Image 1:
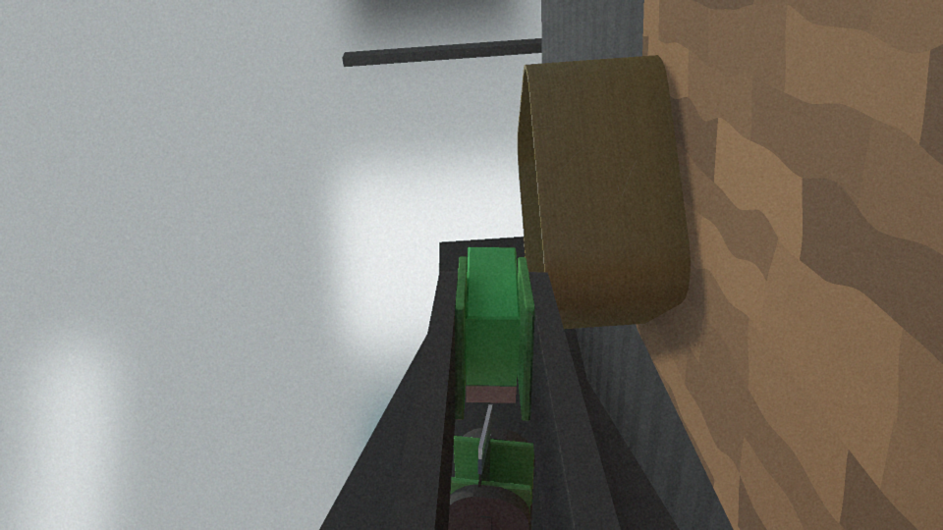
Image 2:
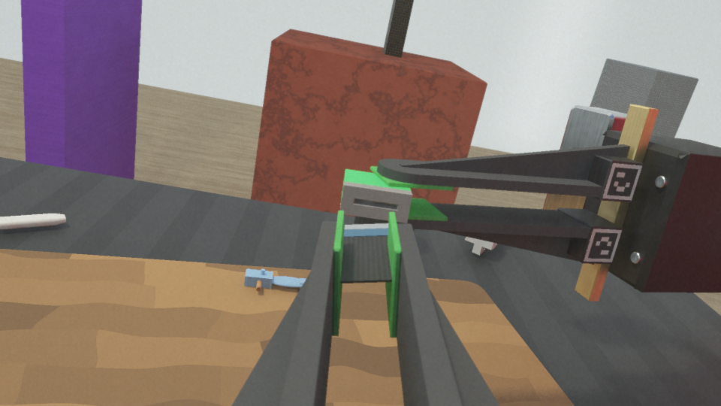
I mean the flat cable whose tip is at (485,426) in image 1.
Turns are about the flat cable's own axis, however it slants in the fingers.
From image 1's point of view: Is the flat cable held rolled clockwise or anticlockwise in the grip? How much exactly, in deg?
Clockwise, 4 deg
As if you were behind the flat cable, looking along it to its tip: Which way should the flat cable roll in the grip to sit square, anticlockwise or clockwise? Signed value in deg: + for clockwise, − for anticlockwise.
+4
